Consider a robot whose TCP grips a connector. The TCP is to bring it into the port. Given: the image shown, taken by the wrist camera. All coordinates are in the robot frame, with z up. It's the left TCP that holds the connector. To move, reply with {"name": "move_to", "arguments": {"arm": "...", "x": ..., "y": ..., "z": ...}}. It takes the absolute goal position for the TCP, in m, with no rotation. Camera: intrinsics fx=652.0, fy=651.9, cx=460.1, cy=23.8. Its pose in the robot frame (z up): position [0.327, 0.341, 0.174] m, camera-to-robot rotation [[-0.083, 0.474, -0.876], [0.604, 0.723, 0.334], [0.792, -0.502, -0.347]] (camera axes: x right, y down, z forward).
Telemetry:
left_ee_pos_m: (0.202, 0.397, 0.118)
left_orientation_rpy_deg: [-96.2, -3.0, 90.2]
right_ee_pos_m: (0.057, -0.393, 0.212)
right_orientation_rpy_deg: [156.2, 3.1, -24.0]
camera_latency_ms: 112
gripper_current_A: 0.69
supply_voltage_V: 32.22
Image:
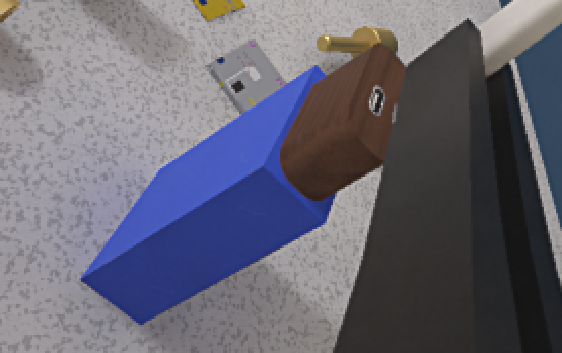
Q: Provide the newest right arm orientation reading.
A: [156.2, 3.1, -24.0]
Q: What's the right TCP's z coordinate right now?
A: 0.212 m
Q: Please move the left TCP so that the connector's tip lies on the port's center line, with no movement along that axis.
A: {"name": "move_to", "arguments": {"arm": "left", "x": 0.192, "y": 0.395, "z": 0.118}}
